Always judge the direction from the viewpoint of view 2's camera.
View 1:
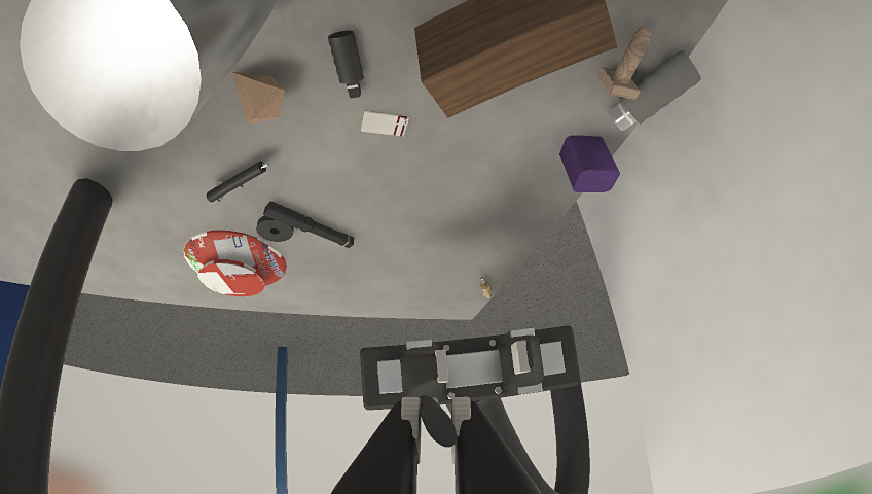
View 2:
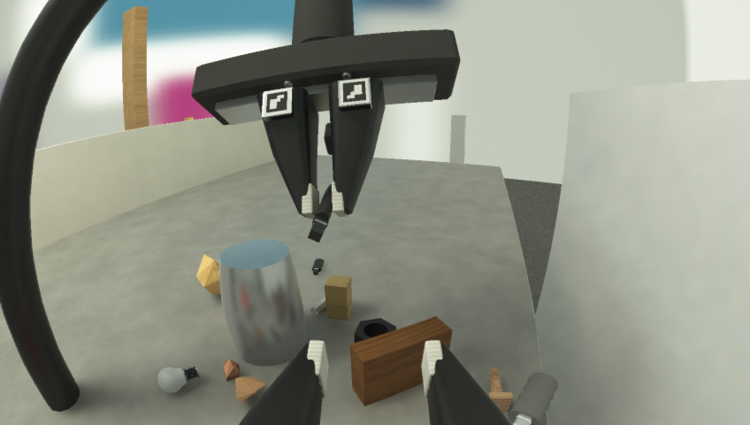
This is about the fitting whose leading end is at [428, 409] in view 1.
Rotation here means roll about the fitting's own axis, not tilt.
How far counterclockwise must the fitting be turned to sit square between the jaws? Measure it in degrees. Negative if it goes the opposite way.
+30
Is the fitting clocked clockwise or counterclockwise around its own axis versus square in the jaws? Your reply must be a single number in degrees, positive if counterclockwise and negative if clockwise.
-30
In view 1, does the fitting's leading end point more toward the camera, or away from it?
Away
